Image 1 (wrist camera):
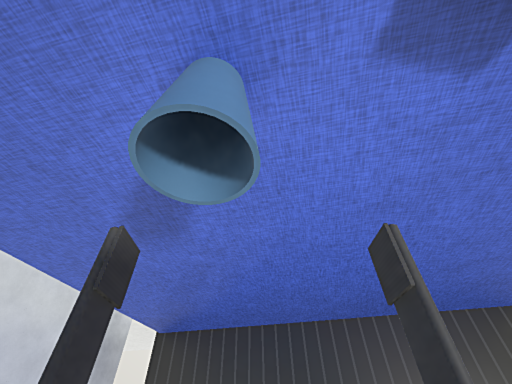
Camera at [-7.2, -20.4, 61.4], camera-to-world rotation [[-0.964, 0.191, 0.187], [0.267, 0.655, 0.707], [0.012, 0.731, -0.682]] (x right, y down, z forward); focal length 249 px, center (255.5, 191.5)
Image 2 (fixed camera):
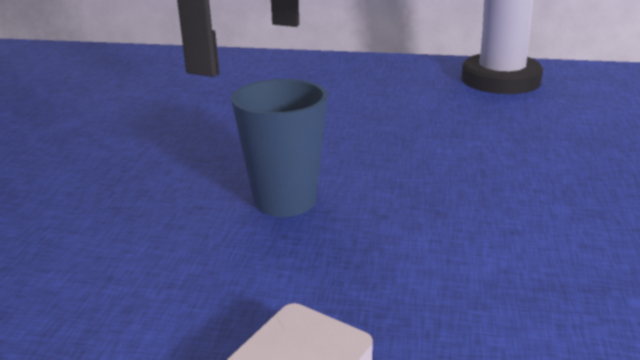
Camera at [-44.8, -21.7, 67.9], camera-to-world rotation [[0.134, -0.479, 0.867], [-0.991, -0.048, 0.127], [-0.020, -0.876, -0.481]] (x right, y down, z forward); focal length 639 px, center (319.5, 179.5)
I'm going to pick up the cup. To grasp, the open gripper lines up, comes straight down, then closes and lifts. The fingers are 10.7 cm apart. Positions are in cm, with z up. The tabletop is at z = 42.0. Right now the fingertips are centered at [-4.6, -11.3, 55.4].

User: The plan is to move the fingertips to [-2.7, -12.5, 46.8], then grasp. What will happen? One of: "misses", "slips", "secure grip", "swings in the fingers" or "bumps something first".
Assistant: secure grip

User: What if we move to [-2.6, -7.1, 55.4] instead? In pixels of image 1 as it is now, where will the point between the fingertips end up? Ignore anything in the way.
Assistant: [239, 280]

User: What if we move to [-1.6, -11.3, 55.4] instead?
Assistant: [191, 247]

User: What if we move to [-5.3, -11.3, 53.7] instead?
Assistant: [266, 204]

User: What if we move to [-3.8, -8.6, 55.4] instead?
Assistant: [252, 266]

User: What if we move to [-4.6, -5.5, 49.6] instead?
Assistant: [274, 212]

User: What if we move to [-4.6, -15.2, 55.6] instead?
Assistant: [221, 179]

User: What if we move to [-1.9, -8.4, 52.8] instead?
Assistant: [223, 232]

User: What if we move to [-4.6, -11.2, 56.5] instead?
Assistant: [254, 260]
